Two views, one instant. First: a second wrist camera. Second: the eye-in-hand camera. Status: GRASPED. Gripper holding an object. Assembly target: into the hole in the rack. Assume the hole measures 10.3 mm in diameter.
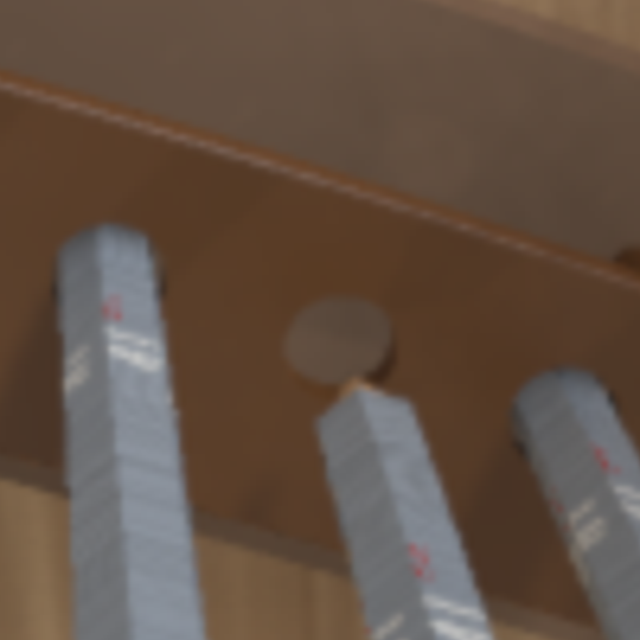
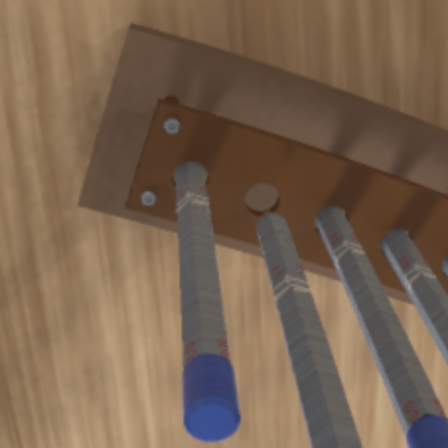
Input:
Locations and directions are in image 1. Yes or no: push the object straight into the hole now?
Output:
Yes. It's lined up and straight, so push it straight in.
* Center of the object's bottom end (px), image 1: (350, 380)
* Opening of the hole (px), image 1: (341, 349)
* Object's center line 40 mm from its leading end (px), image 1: (409, 573)
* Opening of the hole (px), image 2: (262, 200)
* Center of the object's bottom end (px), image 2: (266, 210)
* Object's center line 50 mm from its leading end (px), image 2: (290, 288)
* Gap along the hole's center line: 8.1 mm
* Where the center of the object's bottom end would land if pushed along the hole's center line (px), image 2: (262, 200)
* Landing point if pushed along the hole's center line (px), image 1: (340, 348)
